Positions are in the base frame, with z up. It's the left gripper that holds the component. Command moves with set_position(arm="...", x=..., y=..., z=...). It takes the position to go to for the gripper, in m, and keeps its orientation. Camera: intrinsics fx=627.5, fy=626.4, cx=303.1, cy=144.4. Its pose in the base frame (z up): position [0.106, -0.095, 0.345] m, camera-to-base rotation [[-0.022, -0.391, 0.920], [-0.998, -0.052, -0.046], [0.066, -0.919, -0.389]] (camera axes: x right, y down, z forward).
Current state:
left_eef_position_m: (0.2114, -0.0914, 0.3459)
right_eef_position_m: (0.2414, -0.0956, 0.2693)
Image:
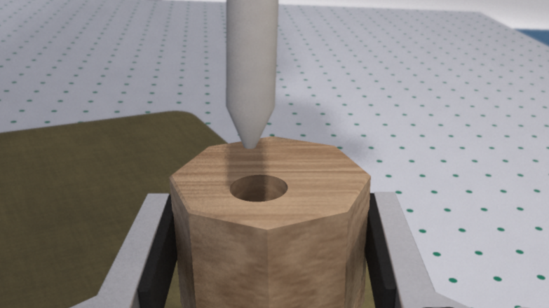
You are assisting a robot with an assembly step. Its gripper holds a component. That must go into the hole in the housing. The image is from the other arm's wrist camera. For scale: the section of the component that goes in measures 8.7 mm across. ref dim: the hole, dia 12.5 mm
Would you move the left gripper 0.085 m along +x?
set_position(arm="left", x=0.2964, y=-0.0914, z=0.3459)
